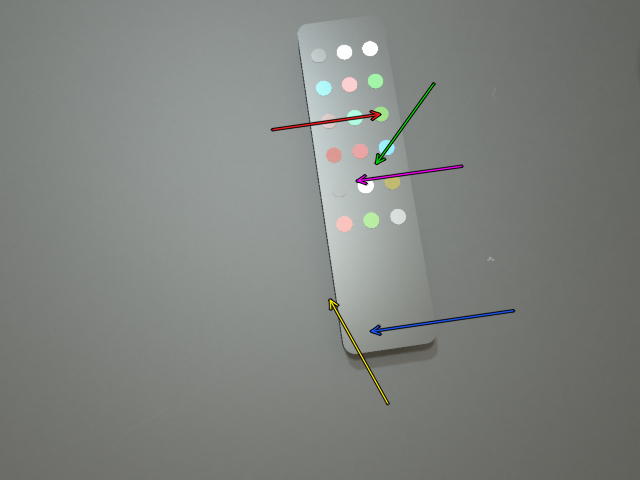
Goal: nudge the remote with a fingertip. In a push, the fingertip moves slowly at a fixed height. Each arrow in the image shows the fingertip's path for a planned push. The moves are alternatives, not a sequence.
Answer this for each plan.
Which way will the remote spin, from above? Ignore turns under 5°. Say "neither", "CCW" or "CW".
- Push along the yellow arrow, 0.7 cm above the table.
CW
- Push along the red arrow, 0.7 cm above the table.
CW
